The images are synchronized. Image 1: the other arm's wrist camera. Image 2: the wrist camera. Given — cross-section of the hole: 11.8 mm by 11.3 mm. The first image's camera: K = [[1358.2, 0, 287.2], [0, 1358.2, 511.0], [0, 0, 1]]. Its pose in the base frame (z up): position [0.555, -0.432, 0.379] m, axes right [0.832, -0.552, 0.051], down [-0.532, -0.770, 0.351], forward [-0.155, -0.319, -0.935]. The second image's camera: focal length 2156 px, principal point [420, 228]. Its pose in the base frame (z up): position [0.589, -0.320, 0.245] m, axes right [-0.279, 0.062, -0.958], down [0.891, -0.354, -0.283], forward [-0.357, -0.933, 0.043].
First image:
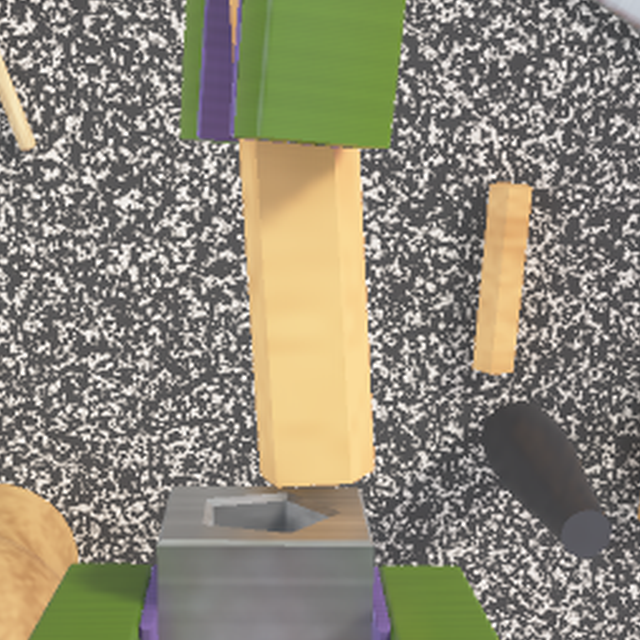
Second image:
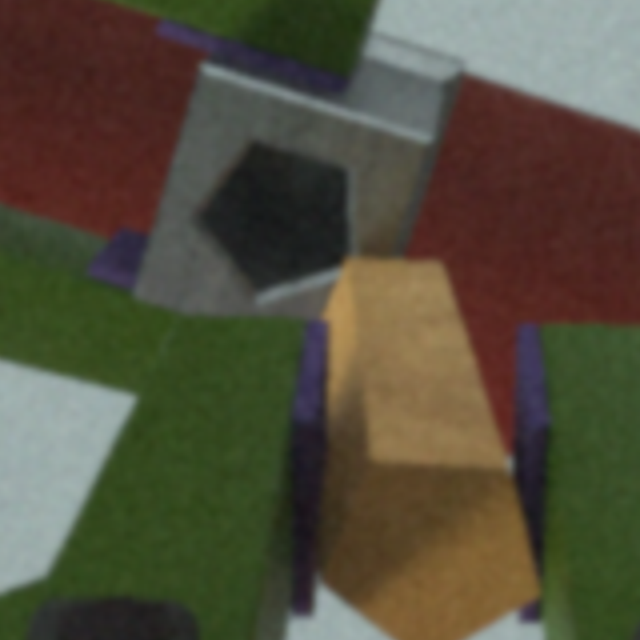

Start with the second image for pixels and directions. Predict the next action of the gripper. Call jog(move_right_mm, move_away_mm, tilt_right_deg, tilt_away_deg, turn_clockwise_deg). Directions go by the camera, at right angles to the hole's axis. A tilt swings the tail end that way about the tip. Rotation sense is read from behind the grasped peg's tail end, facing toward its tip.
jog(-10.1, -5.1, -5, 4, 13)
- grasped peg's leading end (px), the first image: [316, 475]
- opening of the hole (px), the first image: [266, 511]
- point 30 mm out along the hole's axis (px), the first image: [268, 175]
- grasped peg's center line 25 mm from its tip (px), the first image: [301, 217]
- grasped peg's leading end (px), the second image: [390, 323]
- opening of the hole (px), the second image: [281, 219]
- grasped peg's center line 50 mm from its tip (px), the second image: [431, 546]
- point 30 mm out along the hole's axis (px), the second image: [231, 331]
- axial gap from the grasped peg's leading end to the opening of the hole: 0.7 mm
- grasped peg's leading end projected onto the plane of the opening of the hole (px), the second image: [390, 321]
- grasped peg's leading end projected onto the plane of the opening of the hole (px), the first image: [316, 483]
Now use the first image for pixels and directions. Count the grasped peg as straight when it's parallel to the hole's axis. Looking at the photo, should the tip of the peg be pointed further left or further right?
It should be pointed further left.
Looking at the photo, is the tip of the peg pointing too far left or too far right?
It's pointing too far right.
